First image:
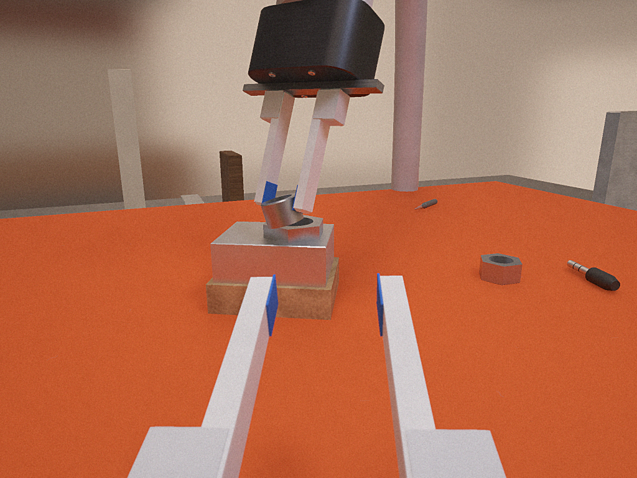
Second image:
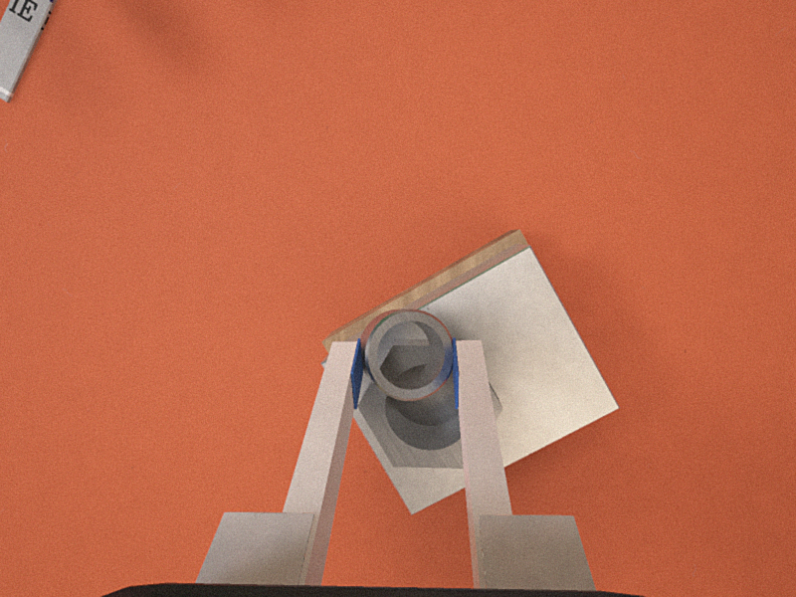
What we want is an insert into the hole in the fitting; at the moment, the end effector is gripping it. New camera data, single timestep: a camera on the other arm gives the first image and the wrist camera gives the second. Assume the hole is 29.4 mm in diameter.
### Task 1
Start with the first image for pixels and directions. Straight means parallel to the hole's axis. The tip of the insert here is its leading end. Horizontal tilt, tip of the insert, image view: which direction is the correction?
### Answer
Left

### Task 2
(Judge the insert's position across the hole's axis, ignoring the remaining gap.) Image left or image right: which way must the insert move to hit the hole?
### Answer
Image right

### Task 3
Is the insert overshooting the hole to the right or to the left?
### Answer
left

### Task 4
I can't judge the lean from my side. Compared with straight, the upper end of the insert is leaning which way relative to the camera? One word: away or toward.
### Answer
away

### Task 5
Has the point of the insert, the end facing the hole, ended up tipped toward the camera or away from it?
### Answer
Toward the camera

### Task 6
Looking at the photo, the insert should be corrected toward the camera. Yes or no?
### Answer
No

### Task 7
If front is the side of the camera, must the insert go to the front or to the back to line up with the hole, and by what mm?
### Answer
To the back, 22 mm.

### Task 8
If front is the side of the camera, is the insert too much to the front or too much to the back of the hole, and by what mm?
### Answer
Too much to the front, 22 mm.
